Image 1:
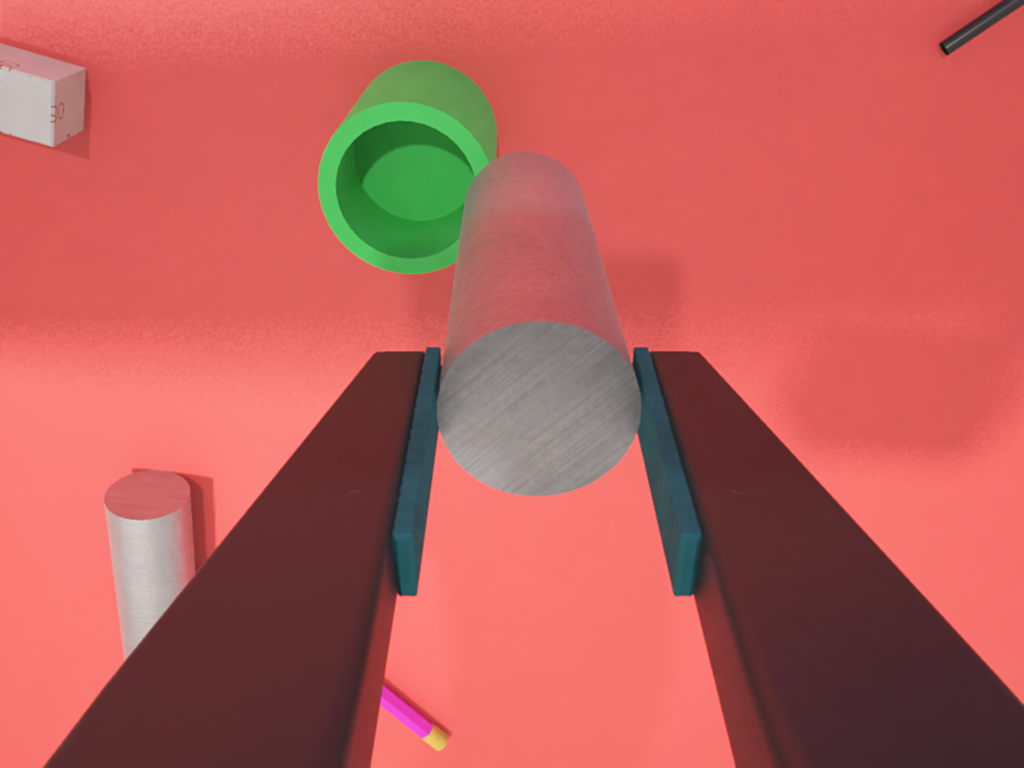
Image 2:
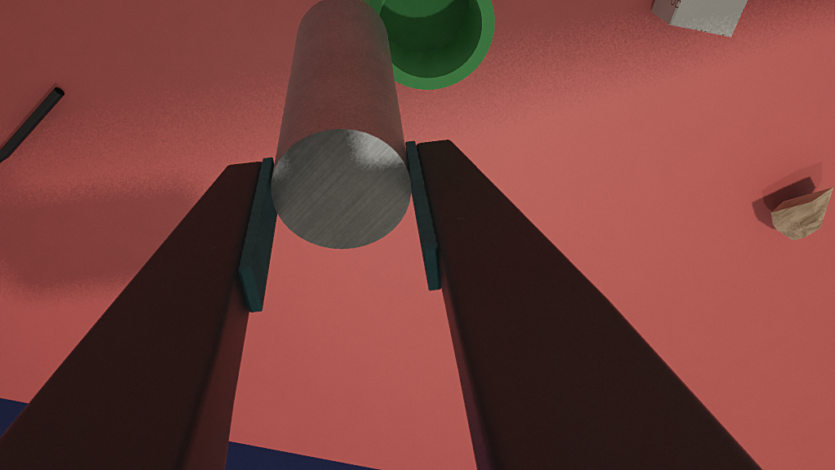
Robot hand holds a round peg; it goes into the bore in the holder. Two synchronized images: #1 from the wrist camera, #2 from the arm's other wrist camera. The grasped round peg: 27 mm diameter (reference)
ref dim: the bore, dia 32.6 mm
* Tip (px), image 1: (524,212)
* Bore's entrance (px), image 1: (406,192)
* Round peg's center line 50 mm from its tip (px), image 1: (531,303)
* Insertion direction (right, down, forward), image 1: [0.00, -0.51, 0.86]
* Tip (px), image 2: (342,42)
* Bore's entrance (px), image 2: (430,27)
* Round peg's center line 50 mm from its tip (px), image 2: (342,113)
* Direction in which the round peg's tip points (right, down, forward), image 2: [-0.08, -0.56, 0.82]
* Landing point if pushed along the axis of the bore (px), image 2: (342,32)
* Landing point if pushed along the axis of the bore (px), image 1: (524,198)

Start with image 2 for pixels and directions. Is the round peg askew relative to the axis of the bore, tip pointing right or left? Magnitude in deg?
Right, 0.5 deg

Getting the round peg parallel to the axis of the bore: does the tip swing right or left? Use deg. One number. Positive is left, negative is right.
+0.5

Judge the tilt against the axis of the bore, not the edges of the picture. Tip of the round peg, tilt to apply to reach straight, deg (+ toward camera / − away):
-1.6°

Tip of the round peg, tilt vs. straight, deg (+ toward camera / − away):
1.6°
